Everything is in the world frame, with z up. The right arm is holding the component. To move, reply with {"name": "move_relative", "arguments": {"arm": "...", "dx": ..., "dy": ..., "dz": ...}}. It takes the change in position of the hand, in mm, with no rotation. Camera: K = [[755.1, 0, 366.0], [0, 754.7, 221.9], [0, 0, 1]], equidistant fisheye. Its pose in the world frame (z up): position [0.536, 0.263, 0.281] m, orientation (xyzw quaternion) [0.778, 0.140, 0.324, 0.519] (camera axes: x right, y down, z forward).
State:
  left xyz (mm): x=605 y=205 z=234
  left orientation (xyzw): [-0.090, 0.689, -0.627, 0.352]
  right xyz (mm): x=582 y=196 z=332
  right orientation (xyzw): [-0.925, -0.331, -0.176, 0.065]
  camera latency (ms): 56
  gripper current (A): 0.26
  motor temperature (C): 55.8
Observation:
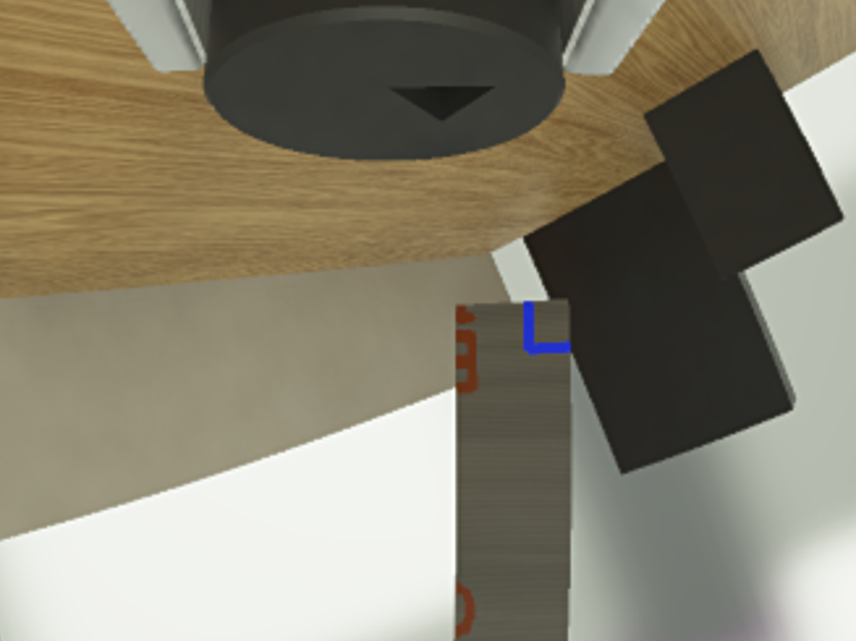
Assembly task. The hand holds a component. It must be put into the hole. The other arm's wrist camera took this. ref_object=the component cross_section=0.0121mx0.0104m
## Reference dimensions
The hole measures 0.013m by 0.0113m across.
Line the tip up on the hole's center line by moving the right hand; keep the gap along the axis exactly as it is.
{"name": "move_relative", "arguments": {"arm": "right", "dx": -2, "dy": -8, "dz": -3}}
